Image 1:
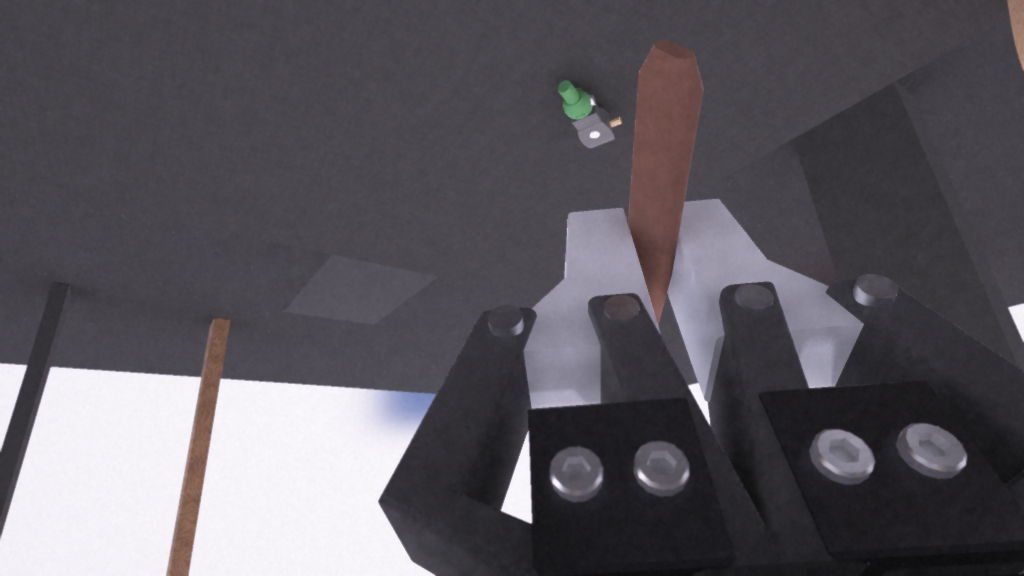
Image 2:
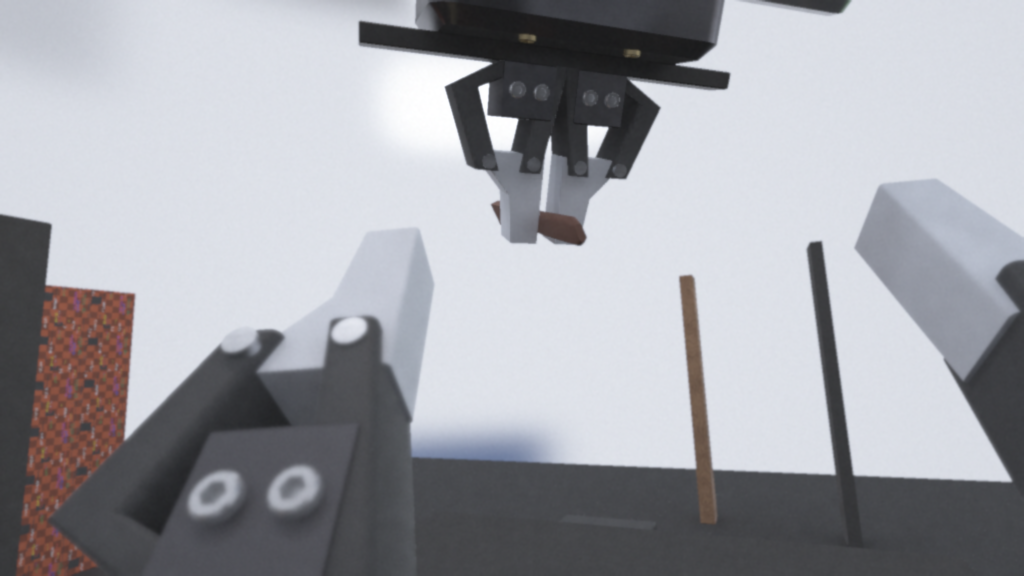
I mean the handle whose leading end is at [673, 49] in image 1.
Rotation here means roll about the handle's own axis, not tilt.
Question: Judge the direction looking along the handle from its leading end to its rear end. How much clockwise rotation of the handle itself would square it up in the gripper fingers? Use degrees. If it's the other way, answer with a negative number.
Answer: 29.3
